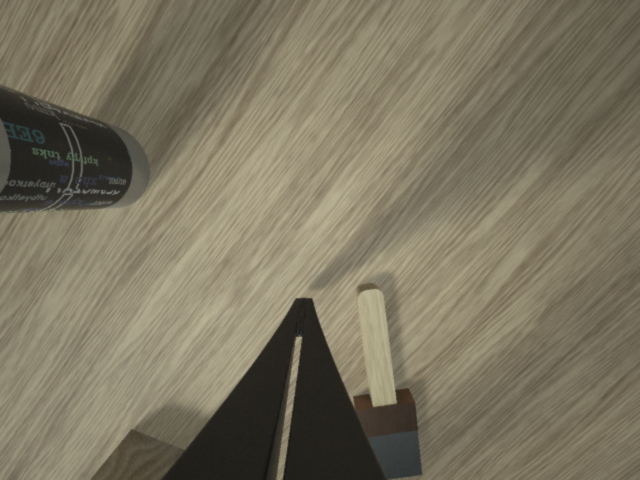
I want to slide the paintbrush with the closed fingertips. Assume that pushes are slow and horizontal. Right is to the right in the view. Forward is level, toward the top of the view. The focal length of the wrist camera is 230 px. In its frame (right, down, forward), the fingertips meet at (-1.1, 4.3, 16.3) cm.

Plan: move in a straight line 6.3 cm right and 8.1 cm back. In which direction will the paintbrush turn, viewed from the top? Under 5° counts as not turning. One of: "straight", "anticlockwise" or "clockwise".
clockwise

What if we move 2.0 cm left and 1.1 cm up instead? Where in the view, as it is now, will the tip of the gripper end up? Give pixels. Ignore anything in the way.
(272, 307)

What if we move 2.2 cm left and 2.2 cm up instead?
(265, 316)

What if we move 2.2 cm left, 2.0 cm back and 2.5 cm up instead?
(266, 348)

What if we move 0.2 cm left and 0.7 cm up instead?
(301, 304)
